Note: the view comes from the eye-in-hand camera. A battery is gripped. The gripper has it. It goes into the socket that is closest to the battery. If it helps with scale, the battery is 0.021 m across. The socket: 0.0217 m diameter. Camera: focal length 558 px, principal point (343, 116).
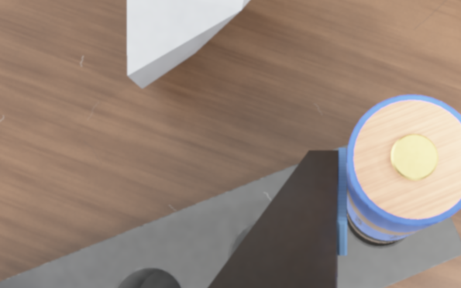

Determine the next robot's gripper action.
It's lined up and straight, so guide it straight in.
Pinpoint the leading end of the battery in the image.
(383, 204)
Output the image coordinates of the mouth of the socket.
(379, 210)
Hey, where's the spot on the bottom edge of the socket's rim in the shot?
(379, 246)
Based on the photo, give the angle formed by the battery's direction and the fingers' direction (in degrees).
43 degrees
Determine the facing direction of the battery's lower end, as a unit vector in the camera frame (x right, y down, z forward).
[0.00, 0.26, 0.97]
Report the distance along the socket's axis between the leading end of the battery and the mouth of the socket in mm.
Can't tell exactly from nearly end-on: probably 6 to 25 mm. A look from the side would help.
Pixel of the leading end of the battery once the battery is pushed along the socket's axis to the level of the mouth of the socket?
(379, 210)
